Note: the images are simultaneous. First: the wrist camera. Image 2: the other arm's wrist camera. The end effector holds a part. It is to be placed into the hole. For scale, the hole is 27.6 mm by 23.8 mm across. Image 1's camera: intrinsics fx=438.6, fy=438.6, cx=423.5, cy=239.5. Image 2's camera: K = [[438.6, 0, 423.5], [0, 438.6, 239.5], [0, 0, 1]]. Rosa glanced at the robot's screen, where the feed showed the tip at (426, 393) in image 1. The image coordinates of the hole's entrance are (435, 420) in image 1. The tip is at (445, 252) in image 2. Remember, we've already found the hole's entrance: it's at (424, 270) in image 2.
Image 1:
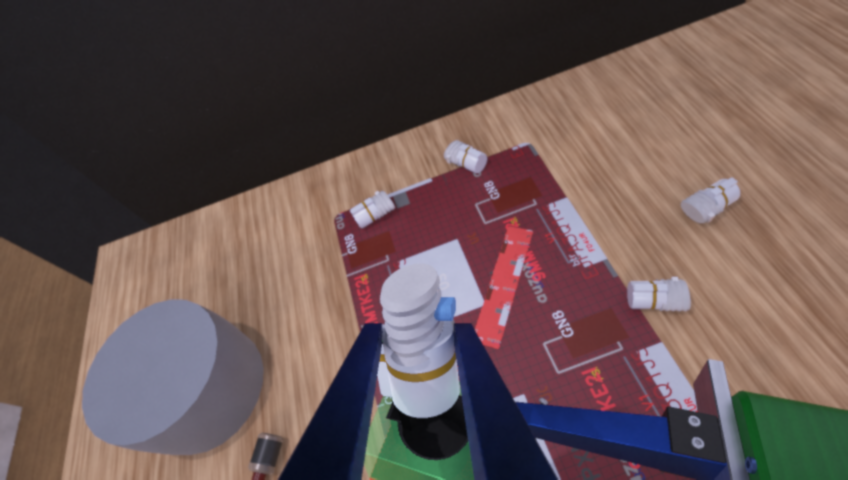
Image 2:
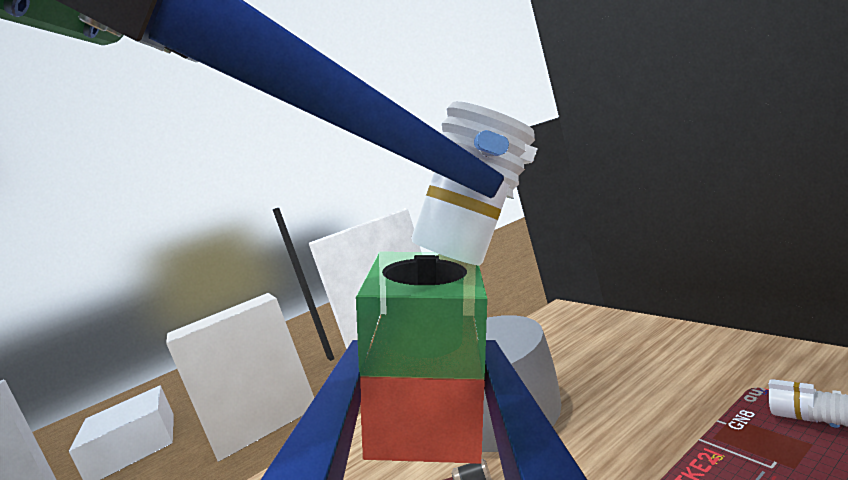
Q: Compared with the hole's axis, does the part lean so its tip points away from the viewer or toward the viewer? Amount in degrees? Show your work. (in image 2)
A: If it were straight, the part would be seen about 74° from end-on
It's seen about 85° from end-on
Its tail end leans 85 - 74 = 11° away from the viewer, so its tip points toward the viewer
=> toward, 11 degrees

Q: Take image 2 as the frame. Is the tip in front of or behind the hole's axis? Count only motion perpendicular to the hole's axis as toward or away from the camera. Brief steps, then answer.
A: Image 2: tip at (445, 252), hole at (424, 270)
Image 1: tip at (426, 393), hole at (435, 420)
Let g be the gap along the axis, d the offset away from image 2's camera, and s the offset to the right in image 2
s ≈ 6.5 mm
In image 2 it looks 5.6 mm out along the axis: 0.95 g + 0.32 d - 0.01 s = 5.6
In image 1 it looks -2.3 mm across the axis (right is positive): -0.93 d + 0.37 s = -2.3
Solving: g = 4.3 mm, d = 5.1 mm
=> behind

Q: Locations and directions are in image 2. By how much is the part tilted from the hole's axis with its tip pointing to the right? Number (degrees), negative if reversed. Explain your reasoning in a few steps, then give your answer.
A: Tip at (445, 252)
30 mm back along its center line: (478, 161)
If it were straight, that would be at (447, 155)
The difference has a component of 32.3 px to the right
At about 3.33 px/mm, that's 32.3 / 3.33 = 9.7 mm
Its tail end leans asin(9.7 / 30) = 19° that way, so its tip points to the left
=> -19

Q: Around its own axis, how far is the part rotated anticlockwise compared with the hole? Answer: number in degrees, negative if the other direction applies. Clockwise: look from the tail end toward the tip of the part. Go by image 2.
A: +6
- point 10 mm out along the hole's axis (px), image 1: (433, 406)
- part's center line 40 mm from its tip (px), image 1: (411, 292)
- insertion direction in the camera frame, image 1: [0.06, 0.73, 0.68]
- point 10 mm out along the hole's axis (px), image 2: (424, 238)
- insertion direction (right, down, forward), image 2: [0.00, 0.97, 0.25]
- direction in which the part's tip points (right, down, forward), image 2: [-0.33, 0.94, 0.07]
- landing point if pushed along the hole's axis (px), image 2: (445, 265)
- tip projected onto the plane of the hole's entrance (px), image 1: (426, 399)
